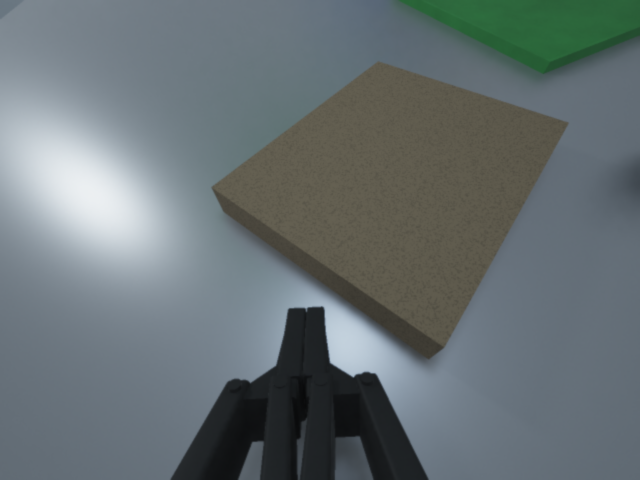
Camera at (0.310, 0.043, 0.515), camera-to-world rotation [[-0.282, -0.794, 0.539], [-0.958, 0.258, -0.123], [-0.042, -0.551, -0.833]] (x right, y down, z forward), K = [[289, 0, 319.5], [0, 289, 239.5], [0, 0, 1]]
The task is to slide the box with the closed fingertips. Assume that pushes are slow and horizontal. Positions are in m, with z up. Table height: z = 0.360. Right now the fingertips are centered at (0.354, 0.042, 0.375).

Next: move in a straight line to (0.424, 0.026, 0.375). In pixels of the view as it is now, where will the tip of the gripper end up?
(303, 212)

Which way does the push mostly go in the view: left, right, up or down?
up

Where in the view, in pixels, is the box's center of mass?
(396, 167)

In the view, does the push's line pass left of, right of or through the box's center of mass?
Left of it

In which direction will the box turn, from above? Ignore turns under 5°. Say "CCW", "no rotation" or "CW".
CW

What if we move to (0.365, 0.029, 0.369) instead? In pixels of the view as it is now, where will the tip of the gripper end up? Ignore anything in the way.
(328, 302)

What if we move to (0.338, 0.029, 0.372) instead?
(343, 353)
